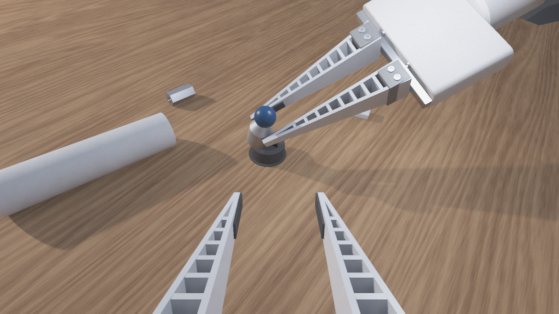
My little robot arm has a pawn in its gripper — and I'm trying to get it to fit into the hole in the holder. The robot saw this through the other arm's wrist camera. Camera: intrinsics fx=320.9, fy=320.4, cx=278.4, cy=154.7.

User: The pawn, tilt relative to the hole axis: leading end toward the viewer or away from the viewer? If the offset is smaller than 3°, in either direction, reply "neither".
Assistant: away
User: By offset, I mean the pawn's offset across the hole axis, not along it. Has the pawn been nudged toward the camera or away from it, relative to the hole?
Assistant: Toward it
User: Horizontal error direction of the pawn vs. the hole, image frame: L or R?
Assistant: L
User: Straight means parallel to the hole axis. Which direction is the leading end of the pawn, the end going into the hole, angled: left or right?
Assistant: left
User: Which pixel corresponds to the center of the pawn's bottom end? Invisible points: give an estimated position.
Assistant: (257, 139)
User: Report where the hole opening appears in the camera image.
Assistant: (267, 143)
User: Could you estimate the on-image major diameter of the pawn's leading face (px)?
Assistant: 21
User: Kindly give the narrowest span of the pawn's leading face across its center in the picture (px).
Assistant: 18
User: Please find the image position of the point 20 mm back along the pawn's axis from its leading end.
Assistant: (261, 127)
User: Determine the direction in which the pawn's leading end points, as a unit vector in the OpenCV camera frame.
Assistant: [-0.22, 0.48, 0.85]
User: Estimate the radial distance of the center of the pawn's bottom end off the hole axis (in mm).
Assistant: 9
